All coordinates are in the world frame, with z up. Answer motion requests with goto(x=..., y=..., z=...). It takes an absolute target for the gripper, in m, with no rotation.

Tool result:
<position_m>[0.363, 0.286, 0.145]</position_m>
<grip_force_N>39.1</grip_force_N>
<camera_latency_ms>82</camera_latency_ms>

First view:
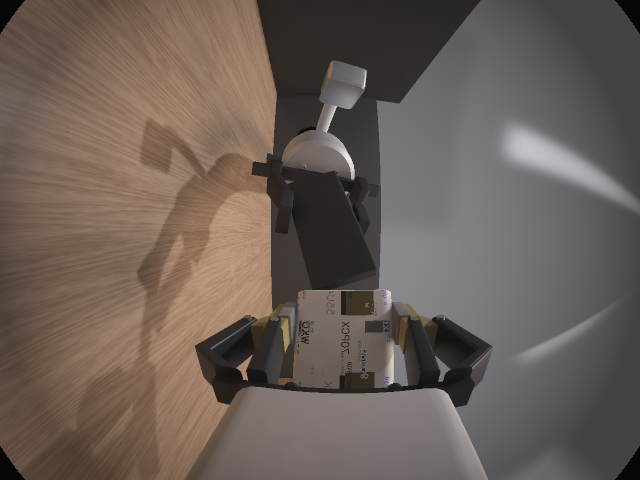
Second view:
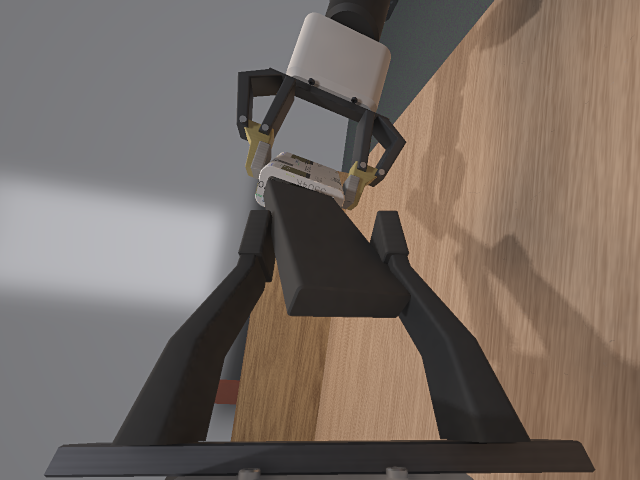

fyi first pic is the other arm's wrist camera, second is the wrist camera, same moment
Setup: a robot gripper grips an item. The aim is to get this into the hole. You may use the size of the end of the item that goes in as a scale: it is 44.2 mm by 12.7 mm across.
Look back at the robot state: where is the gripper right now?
[0.363, 0.286, 0.145]
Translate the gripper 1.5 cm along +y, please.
goto(x=0.363, y=0.301, z=0.145)
